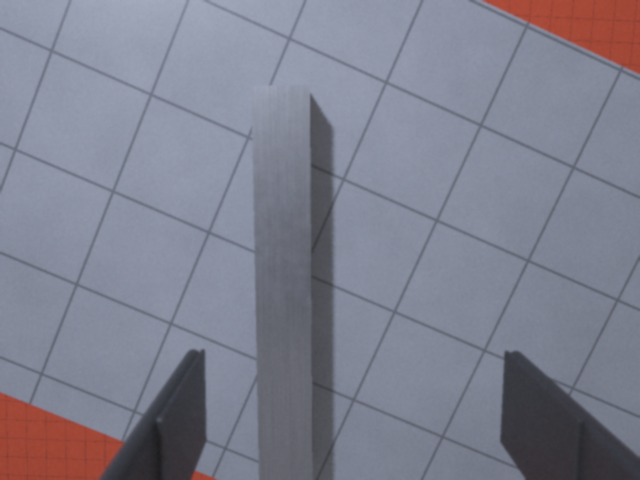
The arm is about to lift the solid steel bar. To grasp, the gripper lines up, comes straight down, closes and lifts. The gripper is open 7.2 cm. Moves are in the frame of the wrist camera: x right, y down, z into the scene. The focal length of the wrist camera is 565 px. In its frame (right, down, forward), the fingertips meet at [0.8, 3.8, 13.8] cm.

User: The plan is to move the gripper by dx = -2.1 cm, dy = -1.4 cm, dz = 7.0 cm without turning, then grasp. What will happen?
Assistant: The fingers miss it, and close on air.

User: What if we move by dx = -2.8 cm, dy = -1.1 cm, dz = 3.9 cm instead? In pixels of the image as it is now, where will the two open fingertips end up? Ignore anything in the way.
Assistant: [140, 324] and [370, 326]

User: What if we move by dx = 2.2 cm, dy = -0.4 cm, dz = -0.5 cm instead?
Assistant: [298, 382] and [603, 383]

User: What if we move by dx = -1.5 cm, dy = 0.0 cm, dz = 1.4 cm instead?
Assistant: [161, 381] and [430, 382]

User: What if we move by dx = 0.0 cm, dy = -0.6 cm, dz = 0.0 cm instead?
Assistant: [206, 371] and [501, 372]

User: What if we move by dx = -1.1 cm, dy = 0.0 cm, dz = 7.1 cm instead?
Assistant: [216, 342] and [411, 343]

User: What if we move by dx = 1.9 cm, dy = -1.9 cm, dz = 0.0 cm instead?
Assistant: [282, 315] and [577, 317]
